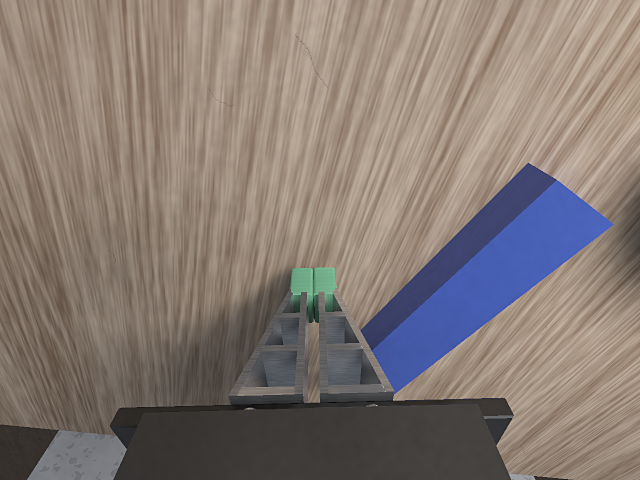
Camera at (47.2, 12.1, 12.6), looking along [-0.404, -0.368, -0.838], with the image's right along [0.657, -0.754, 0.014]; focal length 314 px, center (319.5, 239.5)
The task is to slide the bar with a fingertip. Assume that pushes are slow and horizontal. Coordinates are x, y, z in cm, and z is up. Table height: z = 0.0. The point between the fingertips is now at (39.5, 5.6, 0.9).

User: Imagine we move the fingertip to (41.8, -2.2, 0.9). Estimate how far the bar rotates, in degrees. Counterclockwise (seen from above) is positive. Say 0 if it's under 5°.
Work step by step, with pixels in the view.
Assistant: The push goes from (313, 282) to (449, 327).
In the view, it goes mostly right.
The center of mass is at (437, 309).
The push's line passes below the center of mass.
Pushing right, below the center of mass, turns it counterclockwise.
Answer: 31
